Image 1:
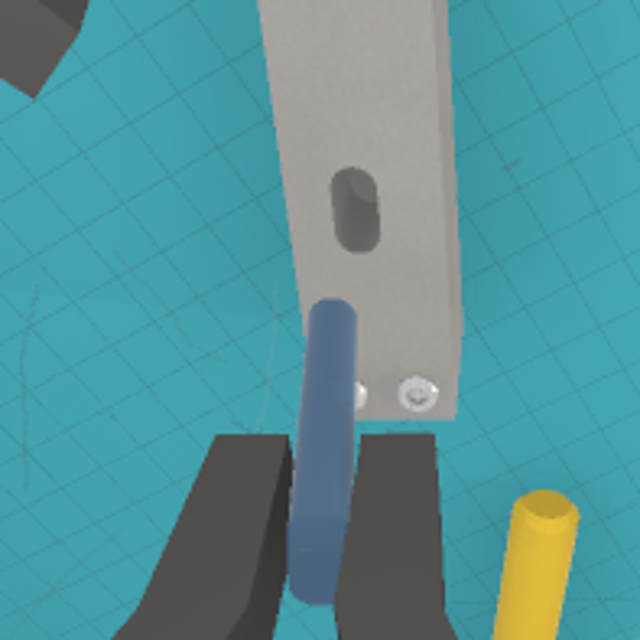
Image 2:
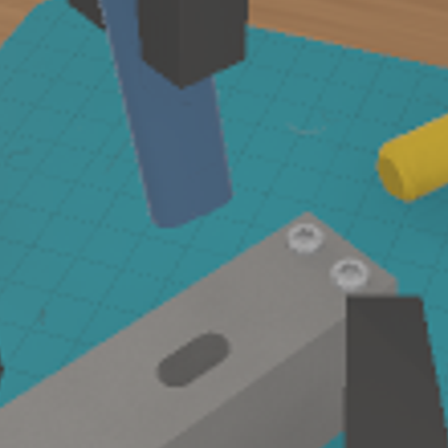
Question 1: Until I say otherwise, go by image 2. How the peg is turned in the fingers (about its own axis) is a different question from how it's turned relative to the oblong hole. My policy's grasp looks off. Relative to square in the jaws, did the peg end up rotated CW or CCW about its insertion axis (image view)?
CW

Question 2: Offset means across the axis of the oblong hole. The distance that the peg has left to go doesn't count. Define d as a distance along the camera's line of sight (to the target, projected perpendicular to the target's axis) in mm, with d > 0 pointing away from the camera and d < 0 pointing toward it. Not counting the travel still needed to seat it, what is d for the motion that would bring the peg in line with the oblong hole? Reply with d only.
-2.2

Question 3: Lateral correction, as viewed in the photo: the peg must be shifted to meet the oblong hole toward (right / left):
Left

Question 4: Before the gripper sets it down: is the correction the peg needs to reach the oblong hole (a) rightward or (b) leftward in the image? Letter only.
b

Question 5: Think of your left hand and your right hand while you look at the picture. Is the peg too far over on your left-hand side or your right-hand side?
It's too far over on the right-hand side.

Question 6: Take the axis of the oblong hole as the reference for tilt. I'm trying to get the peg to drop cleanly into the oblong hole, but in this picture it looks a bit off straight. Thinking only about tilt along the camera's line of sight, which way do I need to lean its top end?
Toward the camera

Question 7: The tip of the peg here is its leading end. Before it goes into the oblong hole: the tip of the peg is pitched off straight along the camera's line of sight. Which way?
Toward the lens

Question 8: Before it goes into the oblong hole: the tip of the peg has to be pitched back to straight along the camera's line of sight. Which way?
Away from the lens

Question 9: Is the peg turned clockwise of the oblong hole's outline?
Yes.

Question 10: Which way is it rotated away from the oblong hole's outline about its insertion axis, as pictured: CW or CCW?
CW
